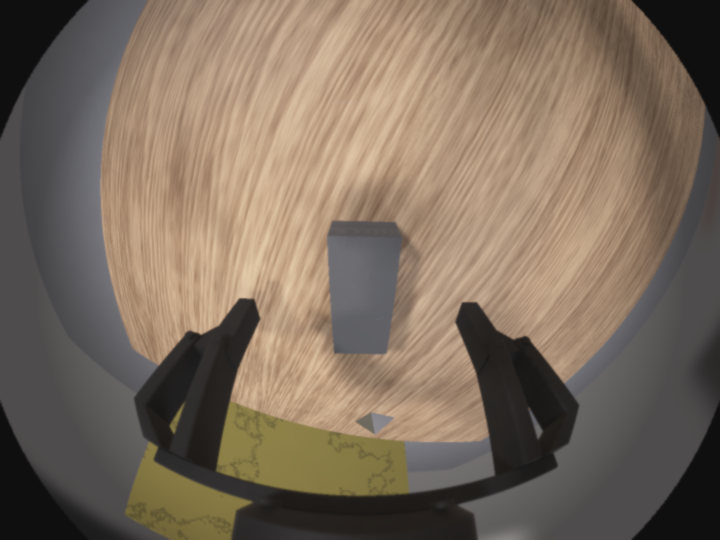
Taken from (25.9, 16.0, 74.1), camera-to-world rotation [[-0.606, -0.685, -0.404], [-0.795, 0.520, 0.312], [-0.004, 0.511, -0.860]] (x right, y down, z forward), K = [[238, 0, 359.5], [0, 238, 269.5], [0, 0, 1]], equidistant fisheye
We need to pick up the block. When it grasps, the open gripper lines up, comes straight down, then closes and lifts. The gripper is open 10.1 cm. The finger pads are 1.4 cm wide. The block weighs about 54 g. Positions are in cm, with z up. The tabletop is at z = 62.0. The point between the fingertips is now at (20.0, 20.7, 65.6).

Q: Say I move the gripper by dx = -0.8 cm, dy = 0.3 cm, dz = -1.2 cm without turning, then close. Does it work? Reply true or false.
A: false

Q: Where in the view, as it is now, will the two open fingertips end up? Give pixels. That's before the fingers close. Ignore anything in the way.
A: (272, 307) and (452, 310)

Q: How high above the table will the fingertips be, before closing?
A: 2.4 cm

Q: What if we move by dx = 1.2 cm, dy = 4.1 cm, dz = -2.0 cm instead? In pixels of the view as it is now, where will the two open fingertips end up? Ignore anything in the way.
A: (221, 304) and (376, 311)

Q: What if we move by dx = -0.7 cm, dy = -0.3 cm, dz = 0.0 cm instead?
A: (271, 316) and (468, 317)

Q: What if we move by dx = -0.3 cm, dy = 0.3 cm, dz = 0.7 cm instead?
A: (255, 325) and (460, 328)

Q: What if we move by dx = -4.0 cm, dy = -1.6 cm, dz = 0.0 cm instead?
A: (333, 343) and (502, 336)
